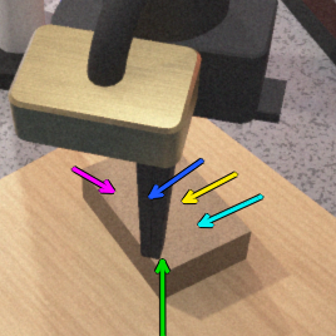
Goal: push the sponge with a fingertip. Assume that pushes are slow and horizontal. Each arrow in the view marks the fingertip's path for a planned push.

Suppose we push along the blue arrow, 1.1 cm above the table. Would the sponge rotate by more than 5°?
Yes.
